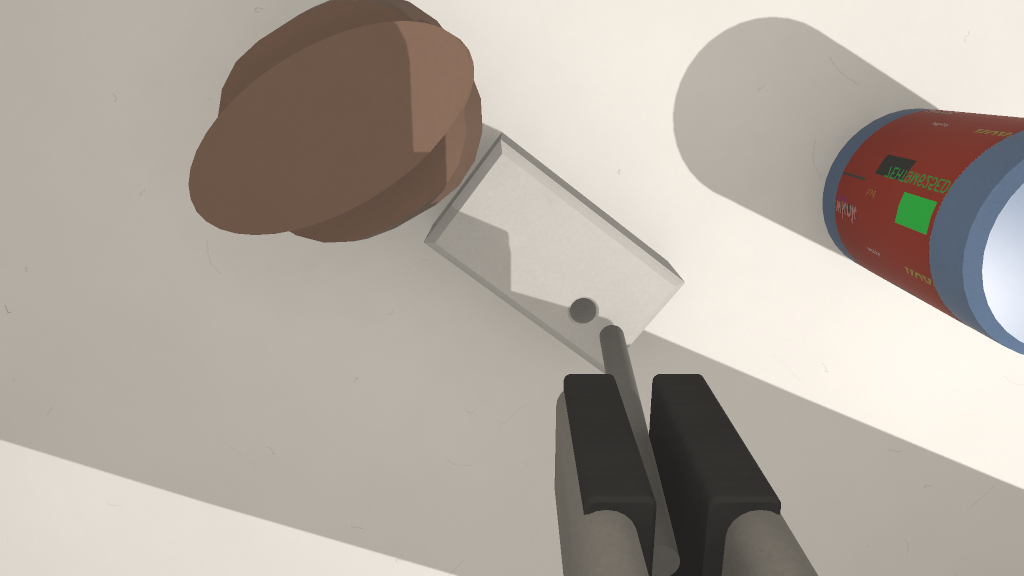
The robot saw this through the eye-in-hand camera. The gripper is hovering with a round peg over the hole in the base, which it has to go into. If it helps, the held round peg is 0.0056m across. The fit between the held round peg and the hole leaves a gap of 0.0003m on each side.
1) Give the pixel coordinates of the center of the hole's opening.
(583, 311)
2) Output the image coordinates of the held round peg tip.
(611, 336)
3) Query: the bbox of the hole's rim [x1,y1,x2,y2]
[569, 298, 596, 324]
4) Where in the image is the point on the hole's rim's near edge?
(579, 299)
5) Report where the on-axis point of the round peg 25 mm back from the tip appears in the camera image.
(622, 389)
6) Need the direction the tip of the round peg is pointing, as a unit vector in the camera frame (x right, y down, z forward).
[0.05, -0.35, 0.93]
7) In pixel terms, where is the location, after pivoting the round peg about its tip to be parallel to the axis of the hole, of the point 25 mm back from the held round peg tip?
(629, 382)
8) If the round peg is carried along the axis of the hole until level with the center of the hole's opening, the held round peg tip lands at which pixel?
(610, 332)
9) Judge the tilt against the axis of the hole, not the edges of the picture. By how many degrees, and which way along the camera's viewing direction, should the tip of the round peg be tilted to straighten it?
2° away from the camera
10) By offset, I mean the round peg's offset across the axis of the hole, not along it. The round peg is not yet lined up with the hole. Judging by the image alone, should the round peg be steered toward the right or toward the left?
Toward the left
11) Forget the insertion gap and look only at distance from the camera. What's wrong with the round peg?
Too far from the camera.
